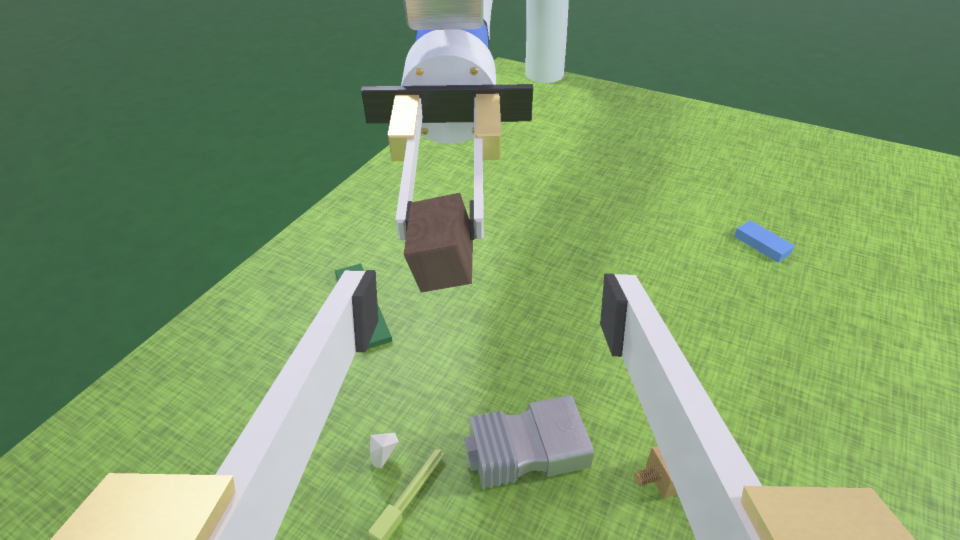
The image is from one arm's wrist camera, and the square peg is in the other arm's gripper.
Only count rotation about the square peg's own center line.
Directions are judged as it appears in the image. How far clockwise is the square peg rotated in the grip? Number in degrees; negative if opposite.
-14
